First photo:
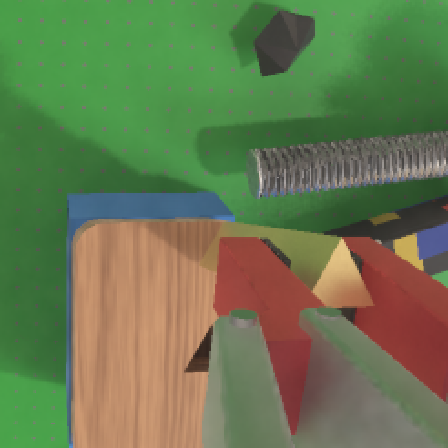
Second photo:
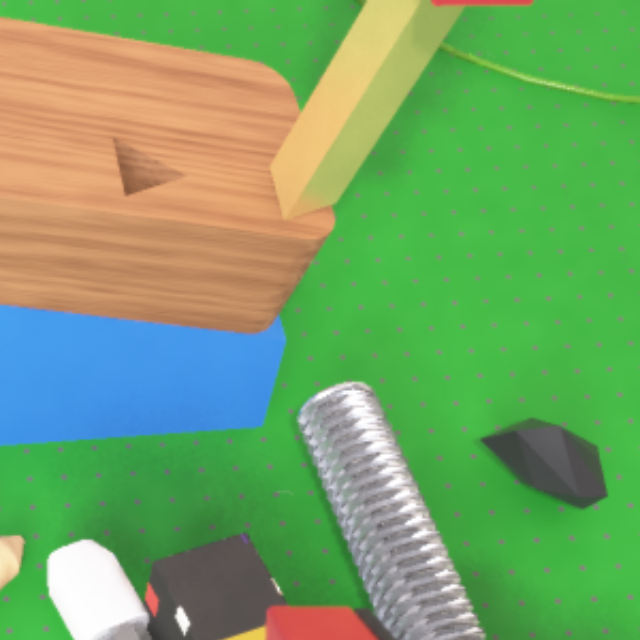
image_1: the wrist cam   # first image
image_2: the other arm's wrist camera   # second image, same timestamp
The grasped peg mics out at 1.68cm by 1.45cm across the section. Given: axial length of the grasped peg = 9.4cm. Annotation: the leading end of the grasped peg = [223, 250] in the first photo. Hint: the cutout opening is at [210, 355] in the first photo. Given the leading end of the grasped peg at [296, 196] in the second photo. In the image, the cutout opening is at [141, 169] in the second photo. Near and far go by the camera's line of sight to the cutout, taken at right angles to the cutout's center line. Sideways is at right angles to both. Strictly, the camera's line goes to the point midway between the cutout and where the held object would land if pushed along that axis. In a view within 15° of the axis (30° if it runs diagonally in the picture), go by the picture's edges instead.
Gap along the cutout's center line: 1.6 mm
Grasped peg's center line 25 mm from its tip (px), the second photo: [351, 109]
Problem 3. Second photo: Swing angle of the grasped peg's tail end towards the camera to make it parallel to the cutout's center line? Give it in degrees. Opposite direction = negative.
-1
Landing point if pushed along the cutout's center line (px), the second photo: [293, 201]
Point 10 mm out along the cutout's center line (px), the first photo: [217, 362]
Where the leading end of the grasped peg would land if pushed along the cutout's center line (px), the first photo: [222, 250]
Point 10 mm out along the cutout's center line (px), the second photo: [158, 133]
